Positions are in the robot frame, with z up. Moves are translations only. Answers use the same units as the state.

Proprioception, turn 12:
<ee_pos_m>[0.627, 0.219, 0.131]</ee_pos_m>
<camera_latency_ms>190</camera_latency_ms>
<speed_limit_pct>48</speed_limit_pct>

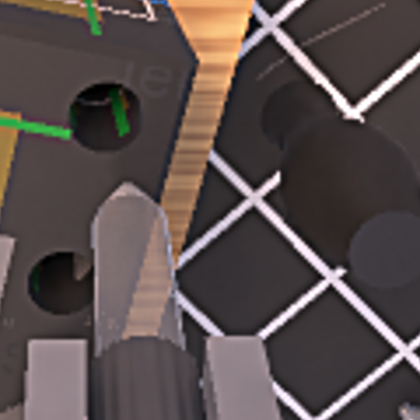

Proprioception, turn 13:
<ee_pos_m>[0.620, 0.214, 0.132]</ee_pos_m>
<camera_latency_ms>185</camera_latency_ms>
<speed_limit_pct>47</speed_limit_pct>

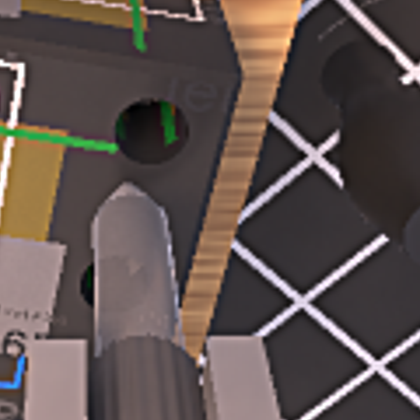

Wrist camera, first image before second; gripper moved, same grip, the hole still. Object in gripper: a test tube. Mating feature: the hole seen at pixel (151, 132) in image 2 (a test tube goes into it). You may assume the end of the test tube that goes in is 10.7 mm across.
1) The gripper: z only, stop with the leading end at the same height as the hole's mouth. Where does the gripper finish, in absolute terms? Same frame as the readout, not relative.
[0.620, 0.214, 0.131]
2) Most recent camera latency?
185 ms
